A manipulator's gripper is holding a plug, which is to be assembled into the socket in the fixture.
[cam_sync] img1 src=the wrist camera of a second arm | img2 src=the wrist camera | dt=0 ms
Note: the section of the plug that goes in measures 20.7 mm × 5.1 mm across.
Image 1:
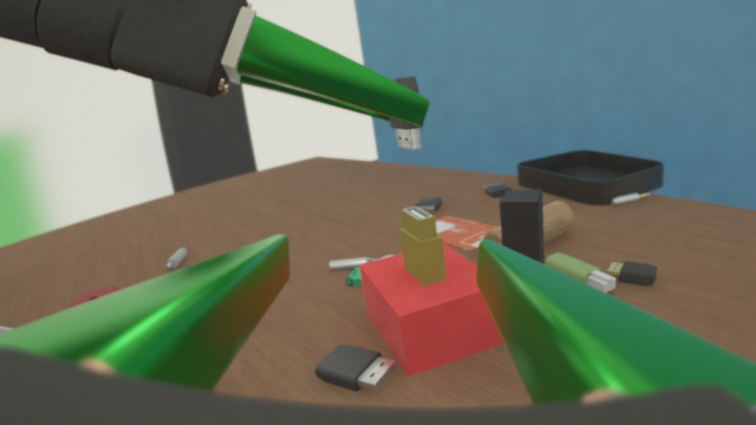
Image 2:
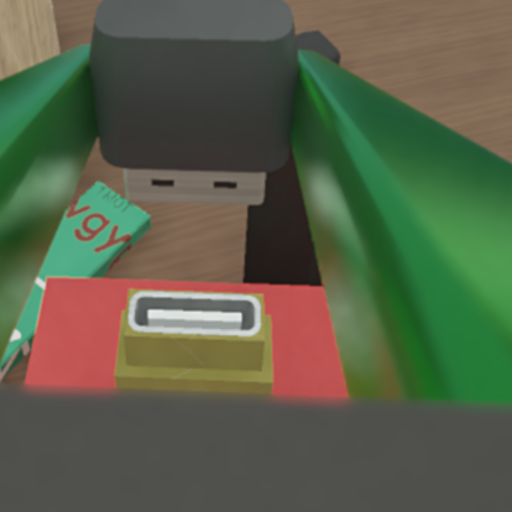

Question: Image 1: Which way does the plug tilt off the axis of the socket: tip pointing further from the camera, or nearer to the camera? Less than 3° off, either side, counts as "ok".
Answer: ok
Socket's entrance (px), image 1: (417, 212)
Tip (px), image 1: (409, 147)
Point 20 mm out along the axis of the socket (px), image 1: (412, 175)
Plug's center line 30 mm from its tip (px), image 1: (400, 87)
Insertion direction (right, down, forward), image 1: [0.14, 0.95, 0.27]
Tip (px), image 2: (194, 190)
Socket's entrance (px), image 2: (194, 313)
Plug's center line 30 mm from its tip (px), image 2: (193, 42)
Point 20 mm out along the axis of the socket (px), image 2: (194, 247)
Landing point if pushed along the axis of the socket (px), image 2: (195, 312)
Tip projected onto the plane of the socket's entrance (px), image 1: (417, 212)
